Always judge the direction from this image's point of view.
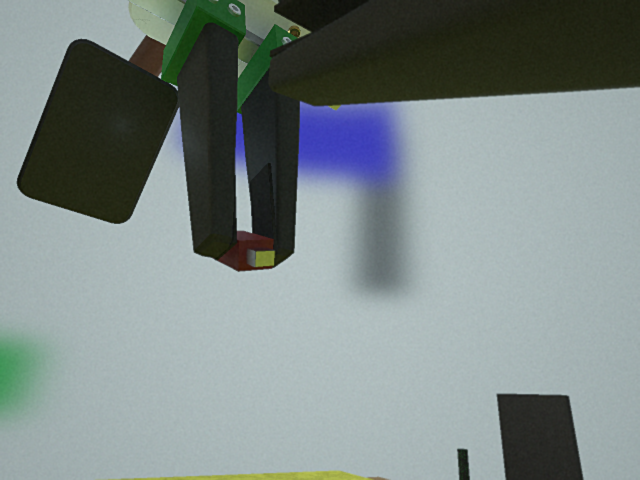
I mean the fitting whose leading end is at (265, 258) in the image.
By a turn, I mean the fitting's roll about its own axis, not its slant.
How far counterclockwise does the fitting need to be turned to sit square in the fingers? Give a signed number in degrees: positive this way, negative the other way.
-13
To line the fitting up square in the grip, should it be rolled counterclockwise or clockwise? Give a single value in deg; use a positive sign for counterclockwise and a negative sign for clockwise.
-13
